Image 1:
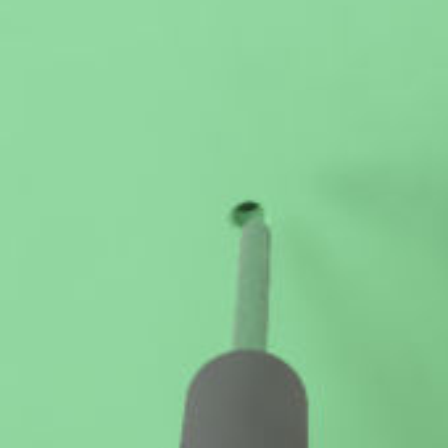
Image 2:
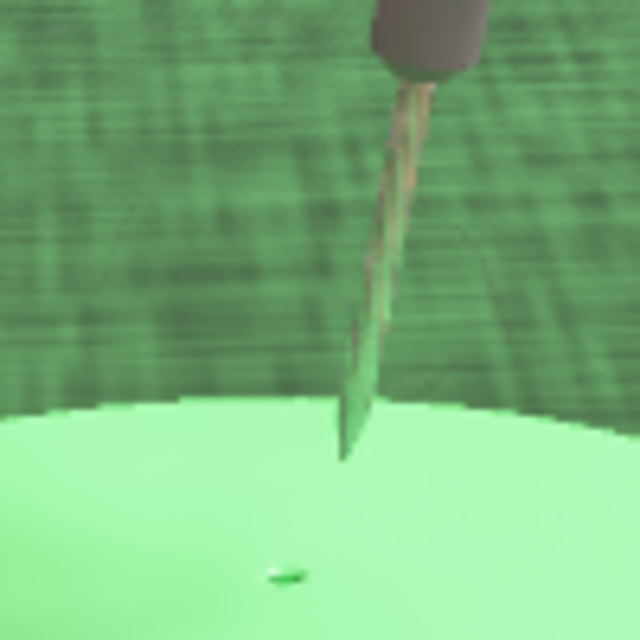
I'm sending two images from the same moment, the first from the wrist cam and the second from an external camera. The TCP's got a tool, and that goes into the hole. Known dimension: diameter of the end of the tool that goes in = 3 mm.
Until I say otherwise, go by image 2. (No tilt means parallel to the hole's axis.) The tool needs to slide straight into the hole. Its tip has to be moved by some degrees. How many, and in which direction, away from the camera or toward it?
4 degrees, toward the camera.
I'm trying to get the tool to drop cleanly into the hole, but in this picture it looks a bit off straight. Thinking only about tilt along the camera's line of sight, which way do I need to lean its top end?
Away from the camera
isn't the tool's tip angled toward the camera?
no
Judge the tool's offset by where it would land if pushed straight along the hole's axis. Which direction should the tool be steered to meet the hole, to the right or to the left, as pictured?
It should be steered to the left.
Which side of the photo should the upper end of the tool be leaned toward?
The left.
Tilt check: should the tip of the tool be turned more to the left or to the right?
right
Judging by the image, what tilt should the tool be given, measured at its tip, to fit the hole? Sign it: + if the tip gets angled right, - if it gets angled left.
10°
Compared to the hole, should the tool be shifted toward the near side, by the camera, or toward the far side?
Toward the far side, 6 mm.
